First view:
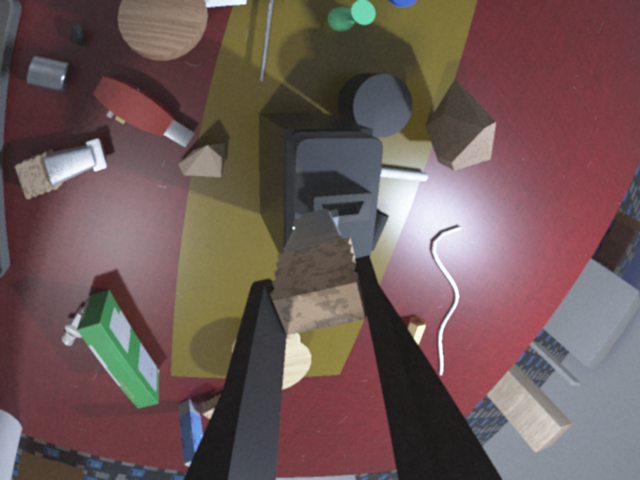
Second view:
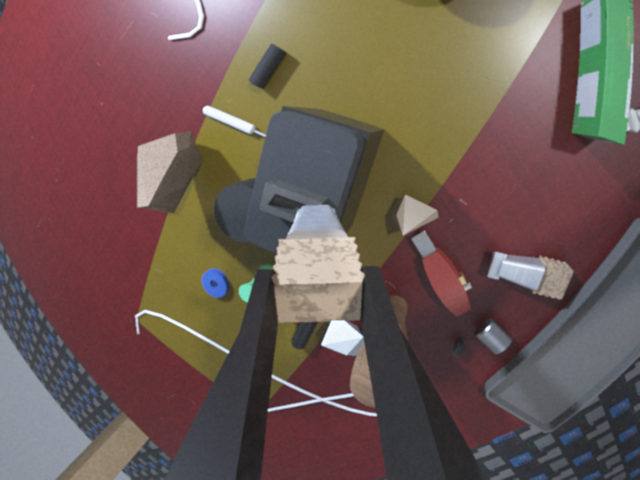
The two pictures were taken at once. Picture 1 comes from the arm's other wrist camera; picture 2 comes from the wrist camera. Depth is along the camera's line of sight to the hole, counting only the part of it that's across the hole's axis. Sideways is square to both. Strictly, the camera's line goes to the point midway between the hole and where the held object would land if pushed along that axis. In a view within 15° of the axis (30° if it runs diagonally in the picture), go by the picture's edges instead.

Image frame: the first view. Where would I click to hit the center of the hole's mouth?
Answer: (343, 209)
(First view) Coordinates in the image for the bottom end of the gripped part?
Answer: (317, 219)
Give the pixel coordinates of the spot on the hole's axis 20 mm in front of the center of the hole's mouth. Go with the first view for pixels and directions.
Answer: (358, 224)
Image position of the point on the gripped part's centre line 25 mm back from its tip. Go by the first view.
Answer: (317, 240)
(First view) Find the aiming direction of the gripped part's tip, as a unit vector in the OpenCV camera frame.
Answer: [-0.01, -0.44, 0.90]
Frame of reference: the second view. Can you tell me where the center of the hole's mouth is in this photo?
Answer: (289, 206)
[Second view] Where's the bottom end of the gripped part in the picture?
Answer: (316, 214)
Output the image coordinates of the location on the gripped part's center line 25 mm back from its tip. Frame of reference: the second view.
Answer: (316, 234)
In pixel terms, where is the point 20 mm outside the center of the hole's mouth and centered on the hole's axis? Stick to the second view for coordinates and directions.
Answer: (275, 216)
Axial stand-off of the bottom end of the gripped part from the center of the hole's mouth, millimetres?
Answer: 4.5 mm
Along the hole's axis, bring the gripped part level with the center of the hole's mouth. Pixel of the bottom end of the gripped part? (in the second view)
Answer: (318, 212)
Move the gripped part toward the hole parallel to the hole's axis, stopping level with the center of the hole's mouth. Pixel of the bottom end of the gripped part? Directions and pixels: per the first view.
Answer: (314, 216)
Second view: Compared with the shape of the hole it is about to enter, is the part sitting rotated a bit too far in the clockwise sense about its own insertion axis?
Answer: No
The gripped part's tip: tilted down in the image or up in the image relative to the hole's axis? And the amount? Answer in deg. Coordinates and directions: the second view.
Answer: 6.0° up
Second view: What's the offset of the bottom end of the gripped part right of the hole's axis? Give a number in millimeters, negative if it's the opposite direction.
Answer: 16.5
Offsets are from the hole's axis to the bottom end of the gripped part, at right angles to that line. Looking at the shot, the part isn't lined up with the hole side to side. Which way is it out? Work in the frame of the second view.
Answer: Right
